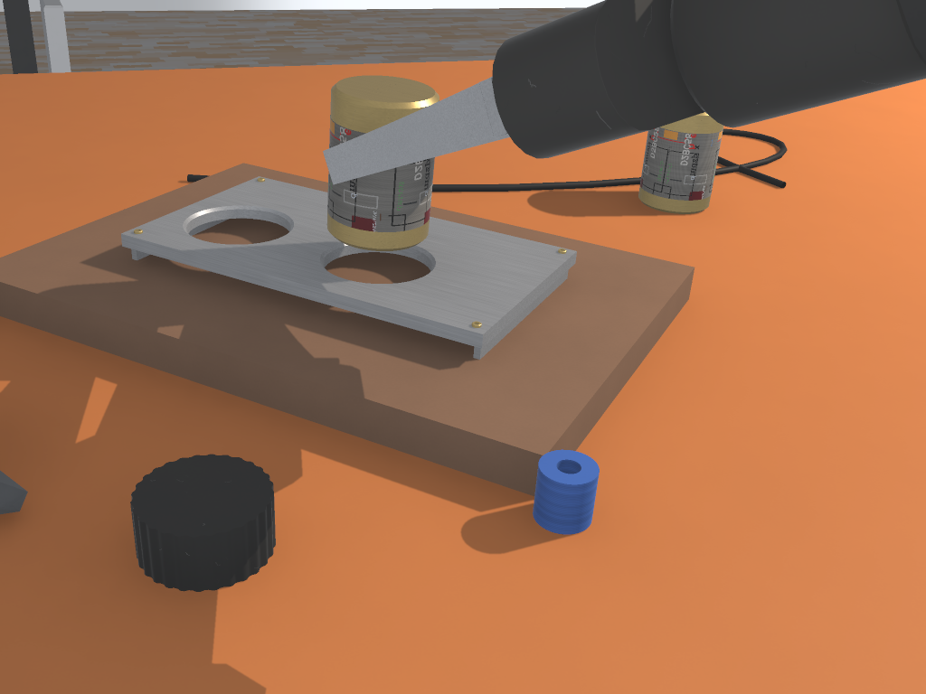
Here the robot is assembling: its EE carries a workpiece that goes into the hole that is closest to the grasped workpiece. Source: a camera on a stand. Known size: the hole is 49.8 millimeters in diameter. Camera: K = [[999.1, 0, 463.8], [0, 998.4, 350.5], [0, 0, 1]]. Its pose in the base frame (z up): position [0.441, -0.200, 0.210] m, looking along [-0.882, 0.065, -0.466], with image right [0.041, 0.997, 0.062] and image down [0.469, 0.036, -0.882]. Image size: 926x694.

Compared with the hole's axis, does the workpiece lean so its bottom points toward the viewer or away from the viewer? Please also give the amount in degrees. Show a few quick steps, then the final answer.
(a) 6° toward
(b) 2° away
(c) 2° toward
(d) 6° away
If it were straight, the workpiece would be seen about 69° from end-on
It's seen about 67° from end-on
Its top leans 69 - 67 = 2° toward the viewer, so its bottom points away from the viewer
Answer: b

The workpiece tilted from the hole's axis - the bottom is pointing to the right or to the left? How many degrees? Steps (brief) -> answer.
Bottom at (377, 232)
50 mm back along its center line: (383, 124)
If it were straight, that would be at (380, 123)
The difference has a component of 3.6 px to the right
At about 2.34 px/mm, that's 3.6 / 2.34 = 1.5 mm
Its top leans asin(1.5 / 50) = 2° that way, so its bottom points to the left
Answer: 2° left

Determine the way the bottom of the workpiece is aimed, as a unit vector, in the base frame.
[-0.03, -0.03, -1.00]

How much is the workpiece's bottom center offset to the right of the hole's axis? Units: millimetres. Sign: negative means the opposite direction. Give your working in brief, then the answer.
Bottom at (377, 232), hole at (378, 260)
Gap along the axis ≈ 12.6 mm
Pushed straight in, it lands at (377, 258)
Its miss has a component of 1.0 px to the left
Scale that way ≈ 2.19 px/mm
Offset = 1.0 / 2.19 = 0.5 mm
Answer: -0.5

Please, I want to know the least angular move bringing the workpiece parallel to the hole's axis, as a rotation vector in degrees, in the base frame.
[2, -2, 0]

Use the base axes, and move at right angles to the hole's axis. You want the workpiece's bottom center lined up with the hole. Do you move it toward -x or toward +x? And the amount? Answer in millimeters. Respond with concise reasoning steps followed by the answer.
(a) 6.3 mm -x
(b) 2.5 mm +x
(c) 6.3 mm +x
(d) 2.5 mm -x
Move to the right ≈ 0.5 mm, along [-0.03, 1.00, 0.00]
Move away from the viewer ≈ -2.5 mm, along [-1.00, -0.03, 0.00]
x: 0.5 × -0.03 + -2.5 × -1.0 = 2.5 mm
Answer: b

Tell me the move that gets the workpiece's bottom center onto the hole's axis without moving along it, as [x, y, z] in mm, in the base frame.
[2.5, 0.5, 0.0]

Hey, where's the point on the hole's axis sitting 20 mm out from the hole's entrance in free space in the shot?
(379, 218)

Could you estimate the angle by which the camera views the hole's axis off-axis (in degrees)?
67

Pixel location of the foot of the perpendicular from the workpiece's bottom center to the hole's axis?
(378, 234)
